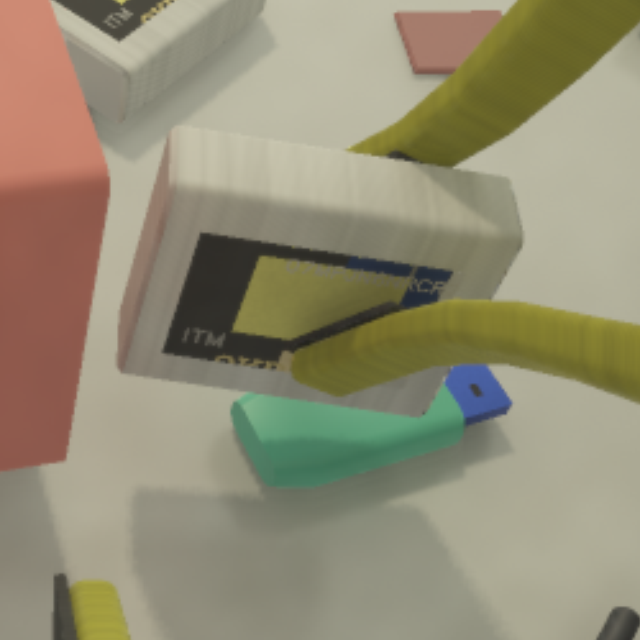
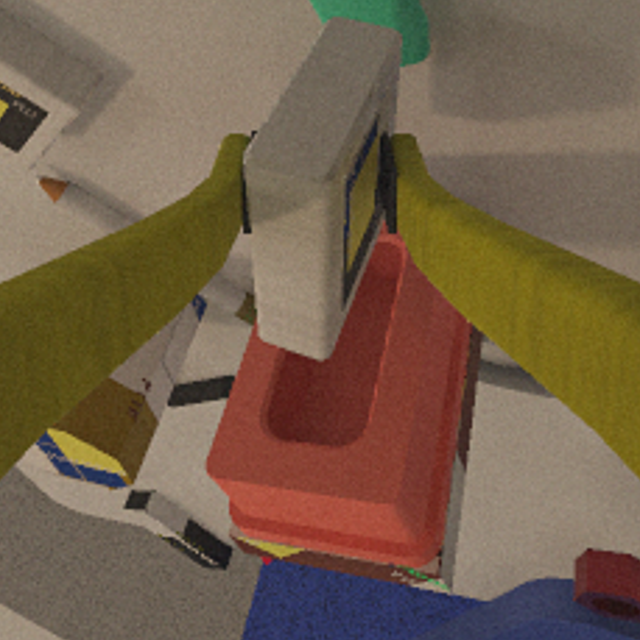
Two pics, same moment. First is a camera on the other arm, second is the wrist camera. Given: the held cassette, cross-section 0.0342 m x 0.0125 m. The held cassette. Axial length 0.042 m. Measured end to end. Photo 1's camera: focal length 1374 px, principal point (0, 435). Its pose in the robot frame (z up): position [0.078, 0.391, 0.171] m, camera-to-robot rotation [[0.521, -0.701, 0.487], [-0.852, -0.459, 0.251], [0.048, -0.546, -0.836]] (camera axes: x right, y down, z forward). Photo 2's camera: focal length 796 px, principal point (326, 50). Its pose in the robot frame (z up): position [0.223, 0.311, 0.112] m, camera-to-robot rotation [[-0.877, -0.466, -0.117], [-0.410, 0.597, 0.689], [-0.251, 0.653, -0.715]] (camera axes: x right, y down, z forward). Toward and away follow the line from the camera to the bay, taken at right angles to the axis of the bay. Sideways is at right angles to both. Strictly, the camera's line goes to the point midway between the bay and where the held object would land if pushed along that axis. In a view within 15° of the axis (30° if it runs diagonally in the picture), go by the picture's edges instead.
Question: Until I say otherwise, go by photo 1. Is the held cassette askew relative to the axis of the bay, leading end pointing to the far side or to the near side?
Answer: Far side
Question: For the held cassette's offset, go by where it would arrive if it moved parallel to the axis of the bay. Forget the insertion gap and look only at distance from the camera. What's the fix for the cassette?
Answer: Move it toward the camera.
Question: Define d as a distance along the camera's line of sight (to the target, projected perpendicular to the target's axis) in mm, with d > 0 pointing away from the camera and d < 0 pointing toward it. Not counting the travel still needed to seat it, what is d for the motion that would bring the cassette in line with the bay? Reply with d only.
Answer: -2.8
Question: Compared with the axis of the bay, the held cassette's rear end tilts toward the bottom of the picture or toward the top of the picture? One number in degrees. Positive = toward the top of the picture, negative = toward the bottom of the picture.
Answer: -16.2
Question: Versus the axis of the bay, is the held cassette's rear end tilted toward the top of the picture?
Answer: No
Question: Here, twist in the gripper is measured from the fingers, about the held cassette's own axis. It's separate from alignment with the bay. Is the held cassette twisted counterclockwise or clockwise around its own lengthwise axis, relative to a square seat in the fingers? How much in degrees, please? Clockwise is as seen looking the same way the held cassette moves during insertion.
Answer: 20.7 deg clockwise
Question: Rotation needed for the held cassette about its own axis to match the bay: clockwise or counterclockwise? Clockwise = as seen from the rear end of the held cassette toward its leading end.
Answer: Counterclockwise
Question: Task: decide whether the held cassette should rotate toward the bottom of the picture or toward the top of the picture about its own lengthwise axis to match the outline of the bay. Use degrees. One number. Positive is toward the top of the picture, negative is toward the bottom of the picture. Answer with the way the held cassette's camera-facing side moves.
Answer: -5.1
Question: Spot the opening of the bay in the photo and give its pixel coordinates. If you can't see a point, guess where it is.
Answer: (52, 237)
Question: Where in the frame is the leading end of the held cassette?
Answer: (141, 255)
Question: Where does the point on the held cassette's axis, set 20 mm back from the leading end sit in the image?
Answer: (295, 278)
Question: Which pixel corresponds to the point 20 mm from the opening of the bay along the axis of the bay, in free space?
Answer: (205, 217)
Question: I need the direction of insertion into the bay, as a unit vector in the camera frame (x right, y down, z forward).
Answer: [-0.98, 0.15, -0.15]
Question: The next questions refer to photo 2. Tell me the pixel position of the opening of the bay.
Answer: (337, 329)
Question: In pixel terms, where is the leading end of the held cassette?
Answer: (328, 269)
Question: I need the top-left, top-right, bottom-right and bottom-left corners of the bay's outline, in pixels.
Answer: (319, 237), (405, 239), (359, 447), (257, 434)
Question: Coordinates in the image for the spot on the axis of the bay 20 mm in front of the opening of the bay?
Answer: (300, 262)
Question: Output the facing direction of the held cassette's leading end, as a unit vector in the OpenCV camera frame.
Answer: [-0.01, 0.78, 0.62]
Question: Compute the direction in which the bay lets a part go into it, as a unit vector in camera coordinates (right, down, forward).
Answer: [0.31, 0.75, 0.58]
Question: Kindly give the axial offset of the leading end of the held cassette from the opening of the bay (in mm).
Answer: 11.9
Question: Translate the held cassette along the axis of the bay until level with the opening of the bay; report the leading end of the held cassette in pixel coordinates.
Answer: (348, 307)
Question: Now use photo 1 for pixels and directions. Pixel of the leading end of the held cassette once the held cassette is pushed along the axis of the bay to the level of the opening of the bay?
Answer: (51, 267)
